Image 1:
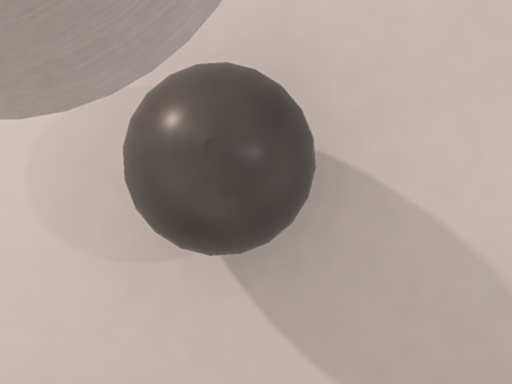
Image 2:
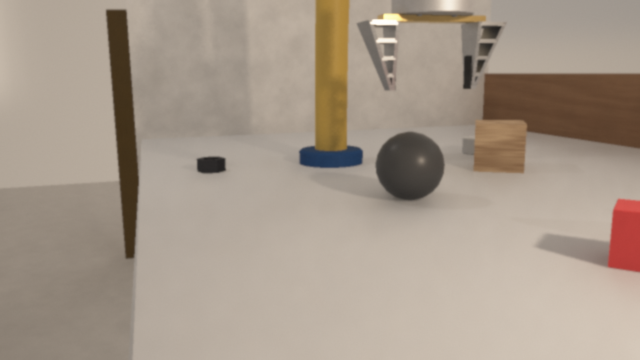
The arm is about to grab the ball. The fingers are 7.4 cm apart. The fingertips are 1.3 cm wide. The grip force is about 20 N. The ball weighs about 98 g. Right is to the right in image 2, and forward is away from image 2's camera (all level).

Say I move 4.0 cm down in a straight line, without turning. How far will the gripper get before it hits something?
All the way
